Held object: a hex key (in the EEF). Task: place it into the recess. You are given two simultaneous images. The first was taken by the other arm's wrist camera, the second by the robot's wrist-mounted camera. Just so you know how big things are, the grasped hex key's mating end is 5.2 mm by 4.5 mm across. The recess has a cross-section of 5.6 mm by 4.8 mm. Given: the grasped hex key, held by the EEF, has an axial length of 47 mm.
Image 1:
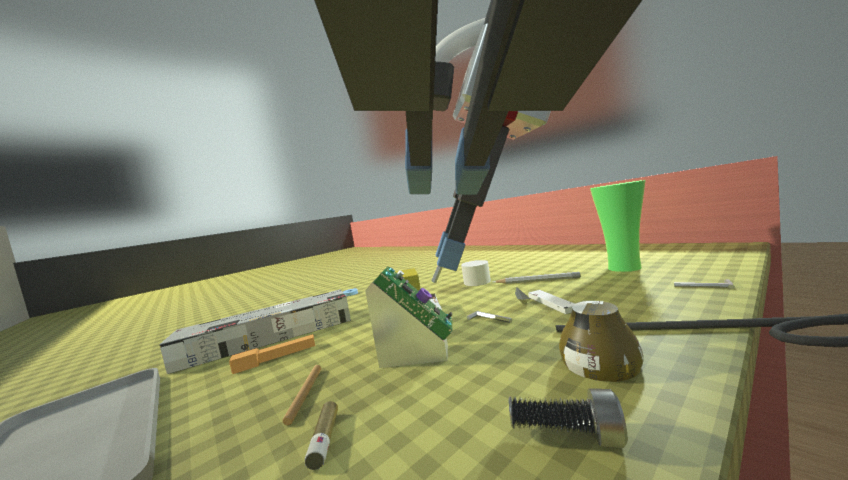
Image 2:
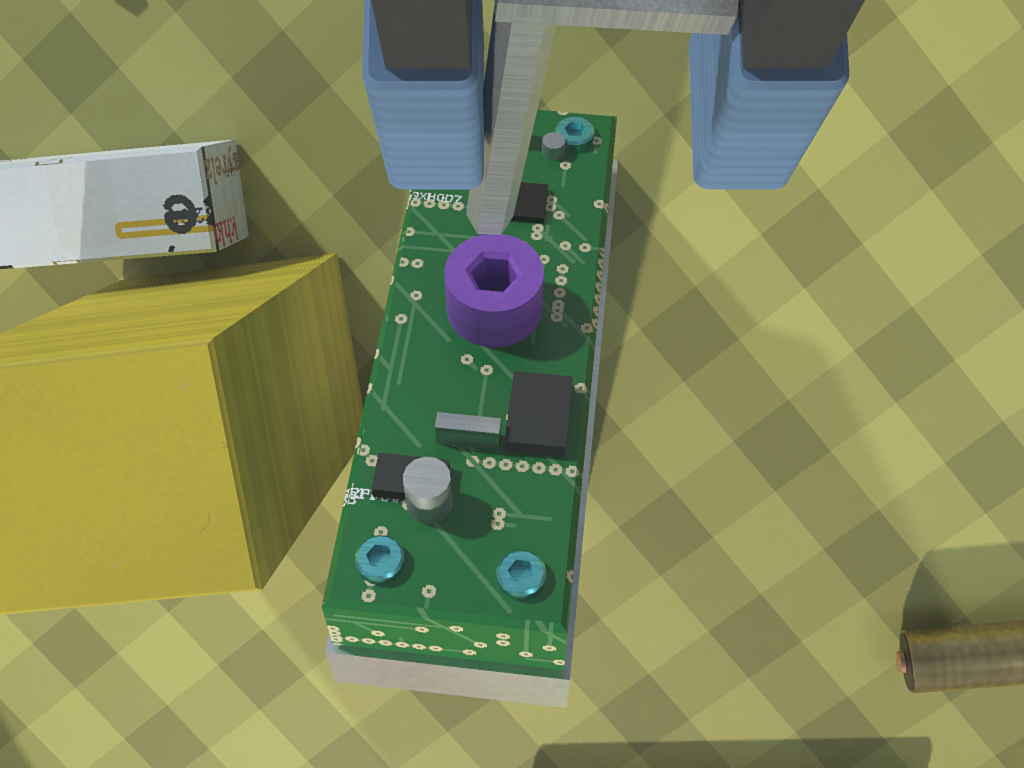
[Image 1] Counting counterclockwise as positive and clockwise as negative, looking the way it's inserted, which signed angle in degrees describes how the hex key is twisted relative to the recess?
7°
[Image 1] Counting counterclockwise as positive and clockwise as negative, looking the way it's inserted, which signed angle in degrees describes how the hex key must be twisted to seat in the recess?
-7°
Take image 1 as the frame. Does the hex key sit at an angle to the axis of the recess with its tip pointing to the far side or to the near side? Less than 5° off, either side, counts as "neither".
far side
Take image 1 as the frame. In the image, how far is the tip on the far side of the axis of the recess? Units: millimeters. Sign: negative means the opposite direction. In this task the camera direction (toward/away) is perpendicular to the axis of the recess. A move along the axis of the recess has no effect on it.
0.1
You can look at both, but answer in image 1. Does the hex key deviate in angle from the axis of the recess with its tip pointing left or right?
right
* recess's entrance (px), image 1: (426, 292)
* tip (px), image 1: (433, 281)
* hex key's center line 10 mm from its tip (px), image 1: (437, 271)
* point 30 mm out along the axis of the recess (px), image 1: (448, 266)
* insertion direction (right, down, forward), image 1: [-0.63, 0.76, 0.14]
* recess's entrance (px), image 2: (494, 271)
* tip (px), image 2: (489, 216)
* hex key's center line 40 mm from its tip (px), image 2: (524, 20)
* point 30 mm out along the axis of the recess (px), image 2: (491, 80)
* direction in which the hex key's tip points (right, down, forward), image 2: [-0.08, 0.26, 0.96]
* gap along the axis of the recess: 11.3 mm
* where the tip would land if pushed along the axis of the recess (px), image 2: (490, 280)
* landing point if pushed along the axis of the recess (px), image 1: (425, 291)
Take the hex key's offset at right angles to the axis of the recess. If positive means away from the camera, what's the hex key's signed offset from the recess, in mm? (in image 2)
-1.3 mm
